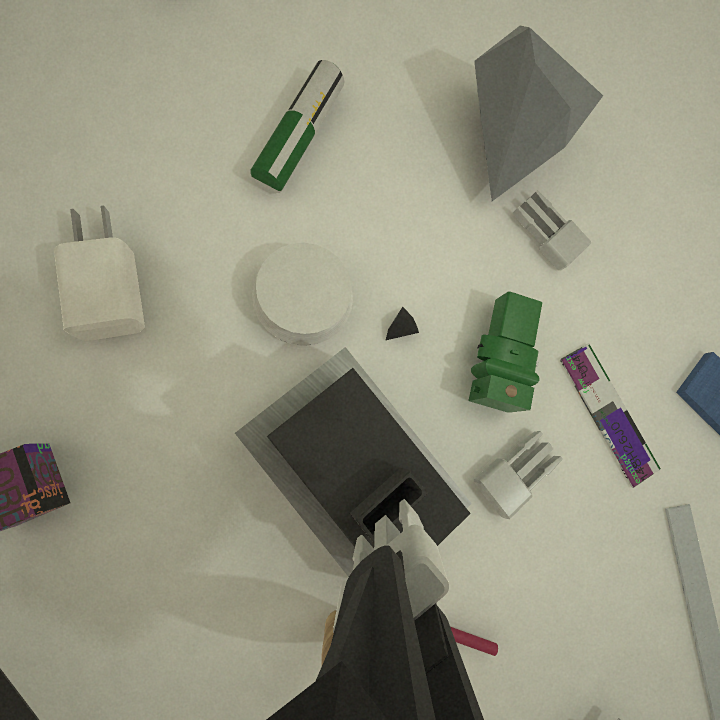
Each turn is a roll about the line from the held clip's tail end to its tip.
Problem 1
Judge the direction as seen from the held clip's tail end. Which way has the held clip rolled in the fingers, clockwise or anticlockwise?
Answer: anticlockwise
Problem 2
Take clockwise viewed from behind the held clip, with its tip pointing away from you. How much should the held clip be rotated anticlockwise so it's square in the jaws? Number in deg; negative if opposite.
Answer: -2
